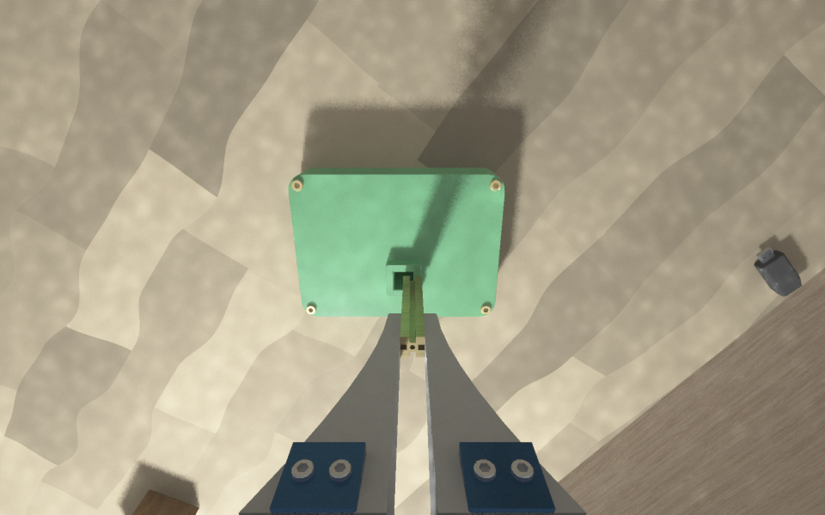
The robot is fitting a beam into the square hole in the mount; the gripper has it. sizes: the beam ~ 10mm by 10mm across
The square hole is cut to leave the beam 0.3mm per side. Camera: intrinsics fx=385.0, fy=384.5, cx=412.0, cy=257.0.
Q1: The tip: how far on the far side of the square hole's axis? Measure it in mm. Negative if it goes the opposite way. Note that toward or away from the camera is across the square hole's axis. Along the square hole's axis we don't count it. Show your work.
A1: Tip at (412, 284), square hole at (403, 280)
Gap along the axis ≈ 2.1 mm
Pushed straight in, it lands at (412, 282)
Its miss has a component of 1.4 px away from the camera
Scale that way ≈ 1.64 px/mm
Offset = 1.4 / 1.64 = 0.9 mm
So: +0.9
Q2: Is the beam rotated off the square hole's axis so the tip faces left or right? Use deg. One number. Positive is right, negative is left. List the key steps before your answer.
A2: Tip at (412, 284)
50 mm back along its center line: (412, 334)
If it were straight, that would be at (412, 334)
The difference has a component of 0.0 px left
At about 2.35 px/mm, that's 0.0 / 2.35 = 0.0 mm
Its tail end leans asin(0.0 / 50) = 0° that way
So: 0
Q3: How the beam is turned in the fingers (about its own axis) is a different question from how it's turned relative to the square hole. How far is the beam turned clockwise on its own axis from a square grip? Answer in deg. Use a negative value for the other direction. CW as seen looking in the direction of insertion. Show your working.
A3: Across its tip, its midline runs from (403, 284) to (421, 284)
Square in the fingers, that would run from (403, 284) to (421, 284)
So it's rolled about 0°
So: 0
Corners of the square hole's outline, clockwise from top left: (393, 272), (413, 272), (413, 289), (394, 289)
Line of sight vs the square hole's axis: 25°
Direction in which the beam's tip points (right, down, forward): [0.00, -0.37, 0.93]
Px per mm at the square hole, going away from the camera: 1.6
